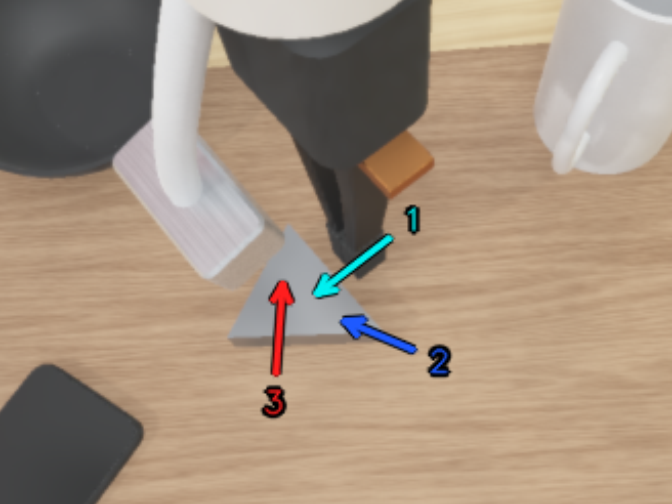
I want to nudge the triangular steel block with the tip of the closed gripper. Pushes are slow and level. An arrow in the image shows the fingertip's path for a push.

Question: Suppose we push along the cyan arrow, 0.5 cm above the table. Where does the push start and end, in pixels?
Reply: From [389, 238] to [317, 293]

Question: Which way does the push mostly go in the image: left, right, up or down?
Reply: left

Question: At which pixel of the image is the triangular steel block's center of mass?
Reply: [302, 302]

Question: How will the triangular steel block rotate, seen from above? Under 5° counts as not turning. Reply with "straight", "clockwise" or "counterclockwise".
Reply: straight
